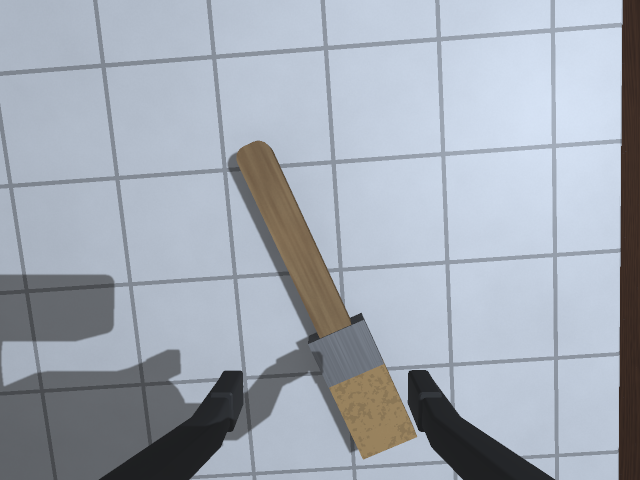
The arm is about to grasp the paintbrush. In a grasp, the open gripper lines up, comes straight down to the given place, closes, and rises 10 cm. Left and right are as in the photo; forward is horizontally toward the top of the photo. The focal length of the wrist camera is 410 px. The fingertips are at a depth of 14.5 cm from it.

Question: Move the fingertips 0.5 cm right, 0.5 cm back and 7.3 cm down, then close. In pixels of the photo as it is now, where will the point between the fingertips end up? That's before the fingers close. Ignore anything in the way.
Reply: (334, 332)

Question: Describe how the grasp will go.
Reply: It's held firmly, and lifts cleanly.
